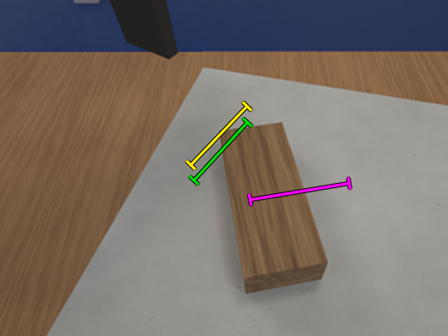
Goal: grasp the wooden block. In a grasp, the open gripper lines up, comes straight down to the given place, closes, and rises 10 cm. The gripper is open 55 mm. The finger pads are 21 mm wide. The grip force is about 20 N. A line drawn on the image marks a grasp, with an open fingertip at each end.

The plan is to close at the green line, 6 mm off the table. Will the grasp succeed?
No
